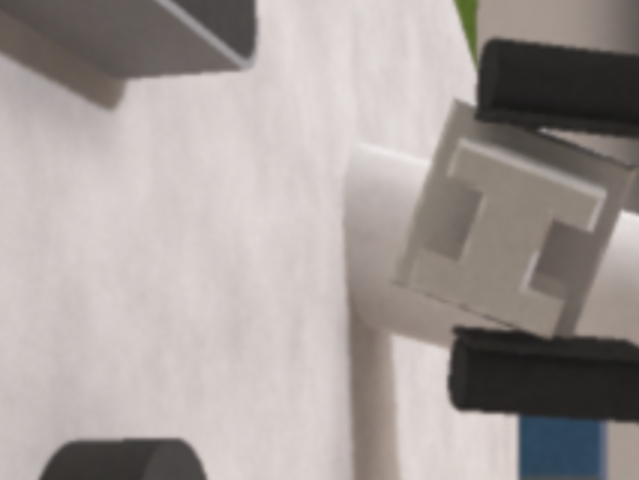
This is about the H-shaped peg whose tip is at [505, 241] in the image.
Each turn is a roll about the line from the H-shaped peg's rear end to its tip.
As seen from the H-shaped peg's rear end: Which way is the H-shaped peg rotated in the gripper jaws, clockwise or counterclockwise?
Counterclockwise
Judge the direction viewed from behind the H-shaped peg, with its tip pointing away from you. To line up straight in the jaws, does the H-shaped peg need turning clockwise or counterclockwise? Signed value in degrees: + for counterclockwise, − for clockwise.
-15
